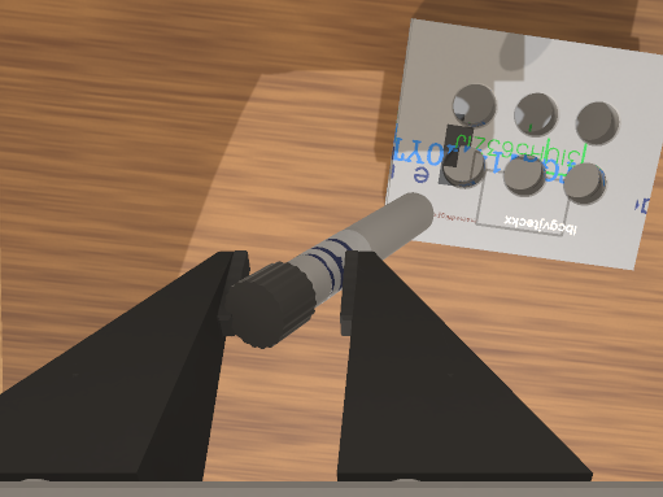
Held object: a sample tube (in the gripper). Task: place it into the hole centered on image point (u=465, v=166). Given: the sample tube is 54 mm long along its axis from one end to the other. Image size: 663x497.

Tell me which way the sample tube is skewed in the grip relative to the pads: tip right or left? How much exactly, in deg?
right, 27°

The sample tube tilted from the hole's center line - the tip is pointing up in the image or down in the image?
up

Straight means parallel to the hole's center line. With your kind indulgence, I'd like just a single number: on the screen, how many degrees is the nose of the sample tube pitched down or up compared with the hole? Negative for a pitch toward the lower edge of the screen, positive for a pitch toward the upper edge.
+3°

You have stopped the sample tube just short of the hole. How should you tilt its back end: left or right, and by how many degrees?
Right, 27°

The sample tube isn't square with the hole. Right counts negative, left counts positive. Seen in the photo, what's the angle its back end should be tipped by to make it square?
-27°

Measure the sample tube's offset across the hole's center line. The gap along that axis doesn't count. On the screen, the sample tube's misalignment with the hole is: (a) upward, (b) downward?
(b) downward

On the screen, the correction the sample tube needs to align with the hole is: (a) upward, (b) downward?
(a) upward

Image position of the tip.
(416, 211)

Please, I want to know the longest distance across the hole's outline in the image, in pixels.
42 px

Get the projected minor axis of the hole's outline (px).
41 px

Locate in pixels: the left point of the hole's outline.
(444, 166)

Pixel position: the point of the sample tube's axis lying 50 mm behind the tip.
(272, 303)

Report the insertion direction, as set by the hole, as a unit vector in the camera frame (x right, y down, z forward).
[0.00, -0.25, 0.97]

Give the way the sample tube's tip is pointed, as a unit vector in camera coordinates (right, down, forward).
[0.45, -0.27, 0.85]

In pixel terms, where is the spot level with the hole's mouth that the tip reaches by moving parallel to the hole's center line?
(414, 186)

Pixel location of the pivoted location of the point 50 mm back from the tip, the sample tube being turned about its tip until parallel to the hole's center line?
(425, 299)
